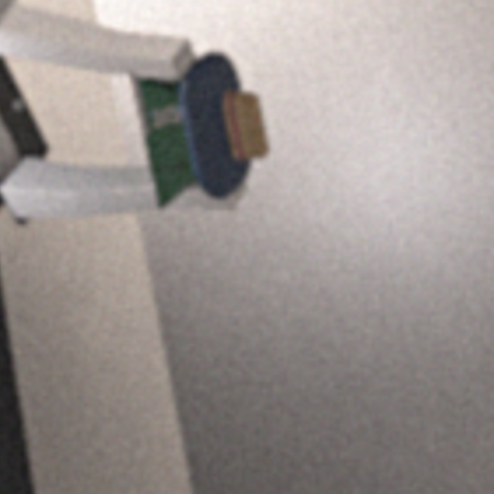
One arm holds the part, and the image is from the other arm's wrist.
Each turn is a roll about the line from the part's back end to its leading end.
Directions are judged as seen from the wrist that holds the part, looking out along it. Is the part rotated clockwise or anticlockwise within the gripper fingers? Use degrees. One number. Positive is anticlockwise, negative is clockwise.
18

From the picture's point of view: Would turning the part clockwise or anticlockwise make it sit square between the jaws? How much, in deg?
anticlockwise, 18 degrees

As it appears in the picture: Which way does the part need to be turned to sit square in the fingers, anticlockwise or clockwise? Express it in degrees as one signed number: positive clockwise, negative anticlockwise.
-18
